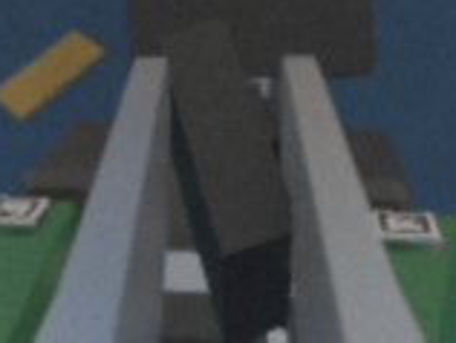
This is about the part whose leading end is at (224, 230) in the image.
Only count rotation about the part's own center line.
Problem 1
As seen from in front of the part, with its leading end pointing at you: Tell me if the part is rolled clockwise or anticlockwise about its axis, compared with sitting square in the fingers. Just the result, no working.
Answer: clockwise
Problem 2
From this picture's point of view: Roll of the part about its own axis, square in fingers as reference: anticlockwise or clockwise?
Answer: anticlockwise
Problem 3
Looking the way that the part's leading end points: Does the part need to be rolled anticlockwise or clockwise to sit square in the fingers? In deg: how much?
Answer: 18° clockwise
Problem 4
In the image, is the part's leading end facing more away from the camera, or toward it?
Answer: away
